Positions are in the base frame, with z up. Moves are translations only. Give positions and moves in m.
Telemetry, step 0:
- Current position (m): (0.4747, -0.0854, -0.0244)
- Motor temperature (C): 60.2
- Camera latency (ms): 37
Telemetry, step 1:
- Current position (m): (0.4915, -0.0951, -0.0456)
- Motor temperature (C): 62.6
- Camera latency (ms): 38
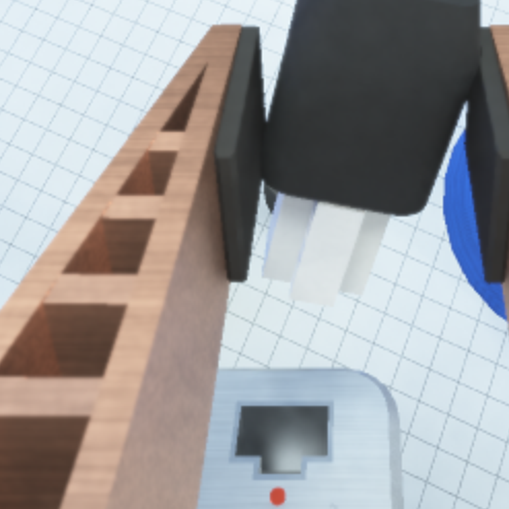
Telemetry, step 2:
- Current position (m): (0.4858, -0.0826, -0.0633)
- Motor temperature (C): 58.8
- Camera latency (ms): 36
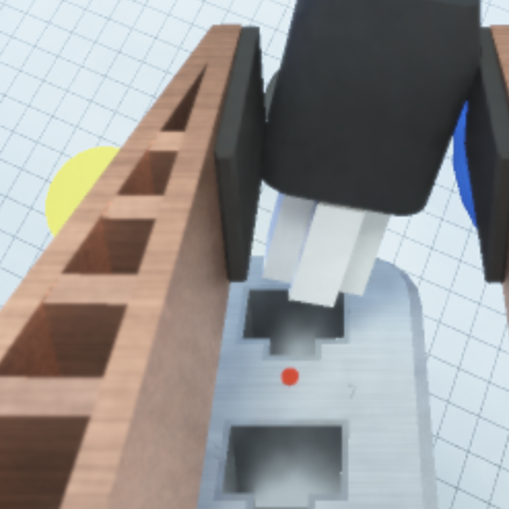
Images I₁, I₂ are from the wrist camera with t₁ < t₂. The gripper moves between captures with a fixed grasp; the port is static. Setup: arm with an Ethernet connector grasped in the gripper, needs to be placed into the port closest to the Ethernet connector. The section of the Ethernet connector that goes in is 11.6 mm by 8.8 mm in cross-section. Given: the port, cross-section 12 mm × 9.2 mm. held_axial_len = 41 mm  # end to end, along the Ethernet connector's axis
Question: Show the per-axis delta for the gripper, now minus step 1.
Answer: (-0.0057, 0.0125, -0.0177)

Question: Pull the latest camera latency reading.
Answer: 36 ms

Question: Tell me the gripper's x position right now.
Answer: 0.4858
